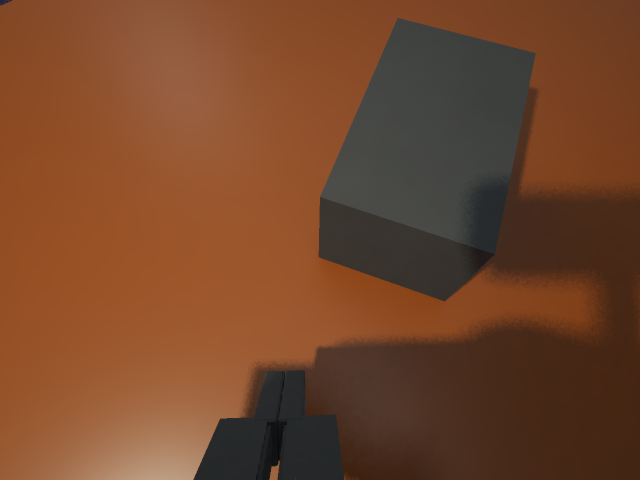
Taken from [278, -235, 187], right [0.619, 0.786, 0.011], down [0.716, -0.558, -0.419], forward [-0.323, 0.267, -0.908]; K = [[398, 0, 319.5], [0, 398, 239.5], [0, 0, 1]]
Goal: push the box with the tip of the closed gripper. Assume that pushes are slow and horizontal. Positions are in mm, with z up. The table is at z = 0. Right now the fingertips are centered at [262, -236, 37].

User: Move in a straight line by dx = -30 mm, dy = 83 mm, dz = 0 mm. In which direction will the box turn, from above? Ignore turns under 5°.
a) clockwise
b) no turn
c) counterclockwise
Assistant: b

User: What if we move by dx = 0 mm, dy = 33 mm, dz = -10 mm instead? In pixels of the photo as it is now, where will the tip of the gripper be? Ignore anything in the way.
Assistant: [353, 336]

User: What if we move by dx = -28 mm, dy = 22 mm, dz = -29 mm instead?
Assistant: [292, 310]

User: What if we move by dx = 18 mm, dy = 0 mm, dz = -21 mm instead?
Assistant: [316, 431]

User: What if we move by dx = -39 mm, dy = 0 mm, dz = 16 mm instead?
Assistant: [217, 292]

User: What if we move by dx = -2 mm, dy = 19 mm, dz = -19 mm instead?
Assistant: [324, 358]

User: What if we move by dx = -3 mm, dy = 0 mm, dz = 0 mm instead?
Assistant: [281, 382]

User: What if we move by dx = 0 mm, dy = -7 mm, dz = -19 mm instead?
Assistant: [274, 404]
